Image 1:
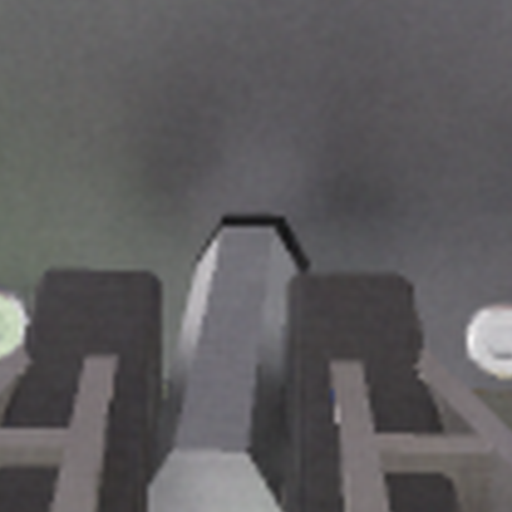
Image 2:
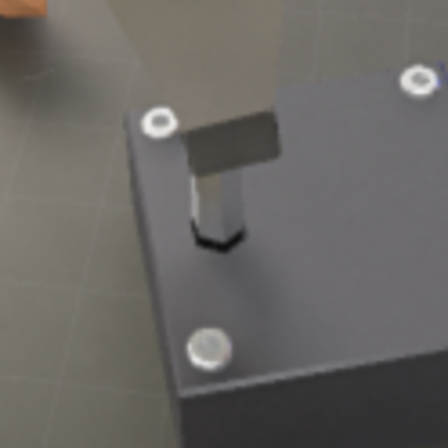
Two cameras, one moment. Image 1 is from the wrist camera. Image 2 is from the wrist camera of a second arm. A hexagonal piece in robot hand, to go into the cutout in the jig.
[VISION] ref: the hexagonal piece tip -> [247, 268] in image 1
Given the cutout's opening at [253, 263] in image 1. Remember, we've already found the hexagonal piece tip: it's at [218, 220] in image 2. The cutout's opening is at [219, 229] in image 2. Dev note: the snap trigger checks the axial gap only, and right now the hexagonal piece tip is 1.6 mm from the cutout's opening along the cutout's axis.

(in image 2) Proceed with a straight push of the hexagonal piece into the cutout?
Yes. It's lined up and straight, so guide it straight in.
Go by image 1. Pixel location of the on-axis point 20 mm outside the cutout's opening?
[241, 342]
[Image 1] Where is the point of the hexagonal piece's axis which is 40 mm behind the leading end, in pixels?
[217, 457]
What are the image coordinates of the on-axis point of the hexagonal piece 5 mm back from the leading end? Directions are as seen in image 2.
[217, 198]
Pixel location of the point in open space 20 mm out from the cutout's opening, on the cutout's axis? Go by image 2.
[215, 140]
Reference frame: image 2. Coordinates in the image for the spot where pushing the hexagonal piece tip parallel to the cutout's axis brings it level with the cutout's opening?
[218, 227]
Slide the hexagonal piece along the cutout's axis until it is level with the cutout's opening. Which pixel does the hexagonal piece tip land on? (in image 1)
[248, 263]
